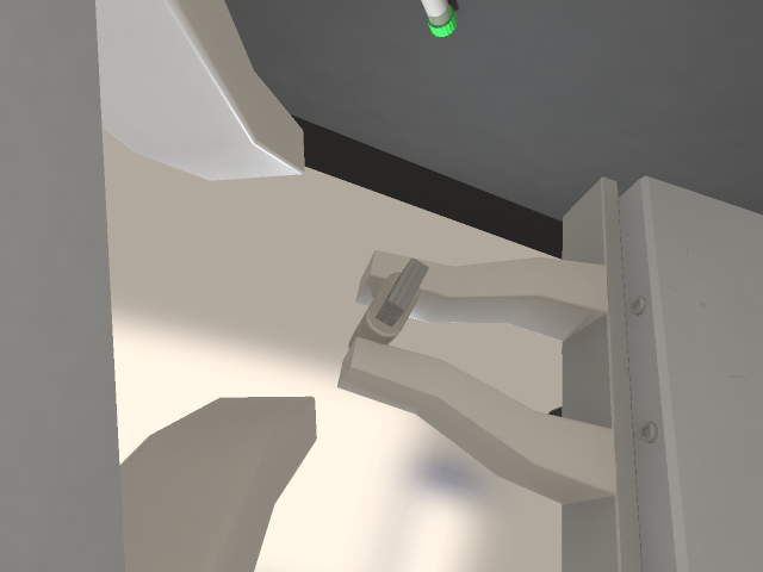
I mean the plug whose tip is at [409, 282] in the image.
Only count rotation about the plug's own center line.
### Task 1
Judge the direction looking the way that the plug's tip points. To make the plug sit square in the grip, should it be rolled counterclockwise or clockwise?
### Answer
Clockwise

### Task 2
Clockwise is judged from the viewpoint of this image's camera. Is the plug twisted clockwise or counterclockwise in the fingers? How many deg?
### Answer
Clockwise, 17 degrees

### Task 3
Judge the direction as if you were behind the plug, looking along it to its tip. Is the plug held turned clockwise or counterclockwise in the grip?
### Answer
Counterclockwise

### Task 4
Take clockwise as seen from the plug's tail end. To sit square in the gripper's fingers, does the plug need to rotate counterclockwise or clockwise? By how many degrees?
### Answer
Clockwise, 17 degrees

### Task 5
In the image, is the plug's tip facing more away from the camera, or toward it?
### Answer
Toward
